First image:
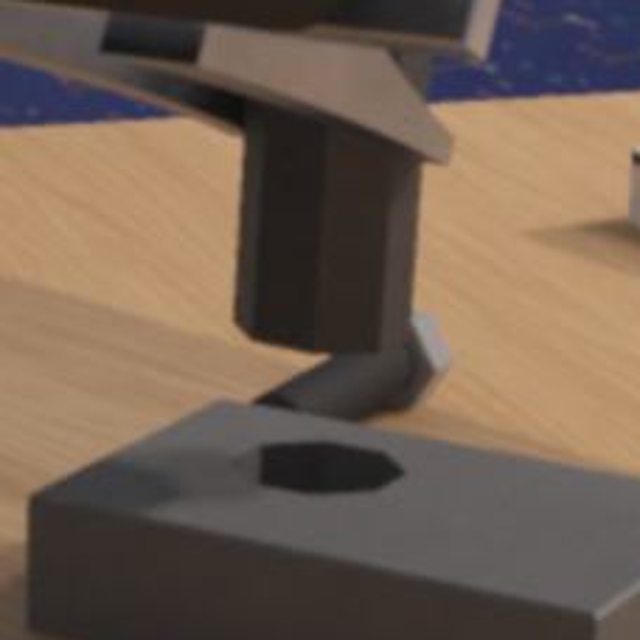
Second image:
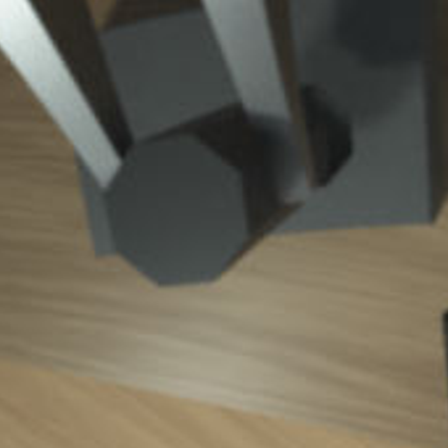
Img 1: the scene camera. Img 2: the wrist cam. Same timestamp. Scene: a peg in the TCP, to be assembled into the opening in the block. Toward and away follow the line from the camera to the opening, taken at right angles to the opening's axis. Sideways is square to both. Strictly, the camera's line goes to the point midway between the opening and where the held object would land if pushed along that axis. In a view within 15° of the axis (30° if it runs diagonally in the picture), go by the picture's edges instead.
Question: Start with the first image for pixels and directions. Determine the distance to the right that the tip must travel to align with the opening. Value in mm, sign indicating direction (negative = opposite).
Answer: 0

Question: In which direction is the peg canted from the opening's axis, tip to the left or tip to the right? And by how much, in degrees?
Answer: 2° left

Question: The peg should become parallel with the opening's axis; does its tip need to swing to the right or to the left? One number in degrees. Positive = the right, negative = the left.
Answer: 2

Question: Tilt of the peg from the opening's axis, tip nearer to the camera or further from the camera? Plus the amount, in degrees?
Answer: 0°

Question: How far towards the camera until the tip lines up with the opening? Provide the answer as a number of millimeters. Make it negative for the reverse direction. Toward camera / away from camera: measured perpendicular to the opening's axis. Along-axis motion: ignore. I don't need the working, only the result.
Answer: 0
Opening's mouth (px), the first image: (317, 467)
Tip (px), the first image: (320, 330)
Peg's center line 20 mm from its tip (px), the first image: (329, 200)
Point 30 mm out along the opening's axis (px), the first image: (323, 274)
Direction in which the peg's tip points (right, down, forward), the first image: [-0.02, 0.97, 0.26]
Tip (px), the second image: (270, 153)
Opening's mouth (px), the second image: (299, 137)
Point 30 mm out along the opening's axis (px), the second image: (257, 162)
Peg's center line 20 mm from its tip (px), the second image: (234, 175)
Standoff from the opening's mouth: 22 mm
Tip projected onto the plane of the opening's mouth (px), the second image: (299, 137)
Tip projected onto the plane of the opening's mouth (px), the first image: (316, 467)

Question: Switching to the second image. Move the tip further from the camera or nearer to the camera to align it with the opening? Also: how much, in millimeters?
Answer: 0 mm

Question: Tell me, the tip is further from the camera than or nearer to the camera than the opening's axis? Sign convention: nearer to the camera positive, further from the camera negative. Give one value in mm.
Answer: 0
